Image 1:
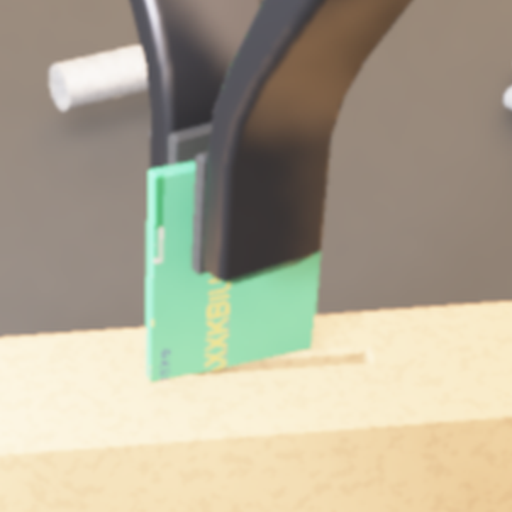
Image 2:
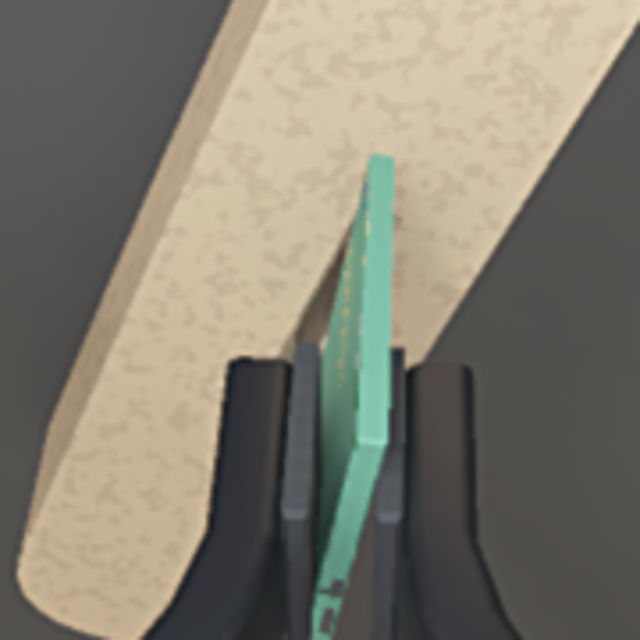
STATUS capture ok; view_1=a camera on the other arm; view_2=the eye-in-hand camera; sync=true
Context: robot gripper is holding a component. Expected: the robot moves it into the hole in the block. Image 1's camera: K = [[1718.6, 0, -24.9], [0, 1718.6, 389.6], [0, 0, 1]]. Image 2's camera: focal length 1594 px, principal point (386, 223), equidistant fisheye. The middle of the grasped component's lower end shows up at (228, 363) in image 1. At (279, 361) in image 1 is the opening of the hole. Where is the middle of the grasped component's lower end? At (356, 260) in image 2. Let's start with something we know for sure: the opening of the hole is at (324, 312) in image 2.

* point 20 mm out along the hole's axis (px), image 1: (289, 235)
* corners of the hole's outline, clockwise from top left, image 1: (189, 361), (365, 349), (370, 360), (192, 373)
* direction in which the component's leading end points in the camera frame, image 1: [0.04, 0.81, 0.58]
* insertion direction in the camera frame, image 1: [0.04, 0.81, 0.58]
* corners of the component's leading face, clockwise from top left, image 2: (369, 150), (394, 154), (345, 357), (322, 354)
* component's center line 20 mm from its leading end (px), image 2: (348, 429)
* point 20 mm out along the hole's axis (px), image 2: (313, 480)
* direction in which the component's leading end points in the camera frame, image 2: [0.02, -0.64, 0.77]
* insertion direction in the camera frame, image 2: [0.02, -0.64, 0.77]
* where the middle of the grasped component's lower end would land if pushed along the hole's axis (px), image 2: (356, 258)
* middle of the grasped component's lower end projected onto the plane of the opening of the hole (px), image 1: (228, 364)
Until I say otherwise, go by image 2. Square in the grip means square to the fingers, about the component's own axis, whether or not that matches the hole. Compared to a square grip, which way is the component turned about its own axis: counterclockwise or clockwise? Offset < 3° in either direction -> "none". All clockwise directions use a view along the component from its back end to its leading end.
clockwise
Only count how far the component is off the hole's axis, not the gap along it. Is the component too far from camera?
No
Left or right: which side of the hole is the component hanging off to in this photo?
right
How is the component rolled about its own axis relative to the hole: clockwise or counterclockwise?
counterclockwise
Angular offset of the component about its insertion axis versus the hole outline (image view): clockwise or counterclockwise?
counterclockwise
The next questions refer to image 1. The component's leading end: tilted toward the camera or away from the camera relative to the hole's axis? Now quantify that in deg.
0°
